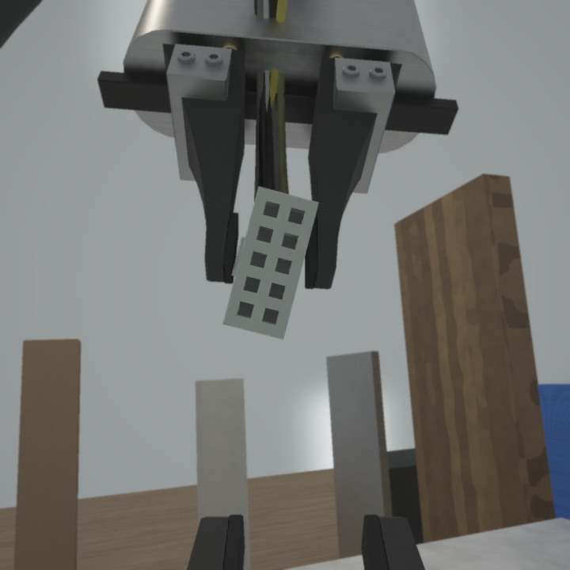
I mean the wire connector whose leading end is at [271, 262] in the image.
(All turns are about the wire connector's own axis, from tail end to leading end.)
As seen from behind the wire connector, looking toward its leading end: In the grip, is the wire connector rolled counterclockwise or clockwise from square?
Counterclockwise
